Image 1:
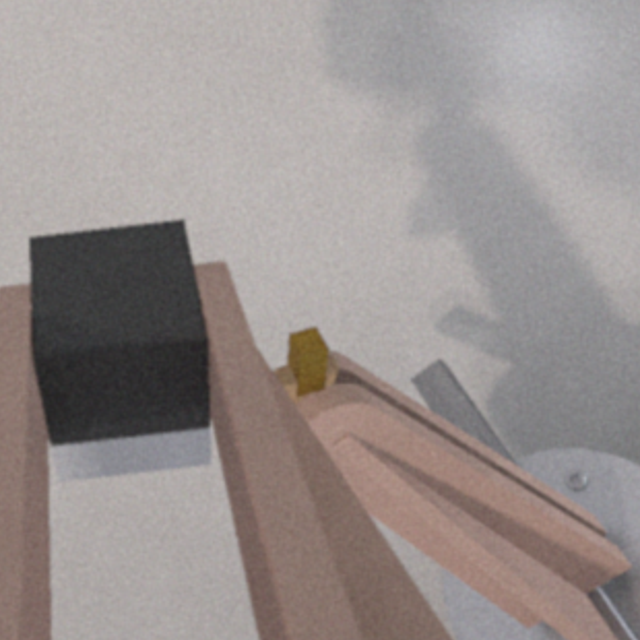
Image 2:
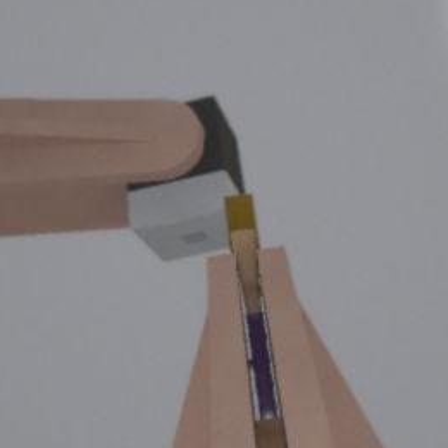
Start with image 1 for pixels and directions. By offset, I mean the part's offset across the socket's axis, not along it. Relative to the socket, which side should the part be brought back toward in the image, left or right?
Left
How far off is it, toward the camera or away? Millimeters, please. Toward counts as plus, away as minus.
-18.2 mm
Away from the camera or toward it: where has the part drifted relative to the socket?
Away from it
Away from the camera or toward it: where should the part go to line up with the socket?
Toward it
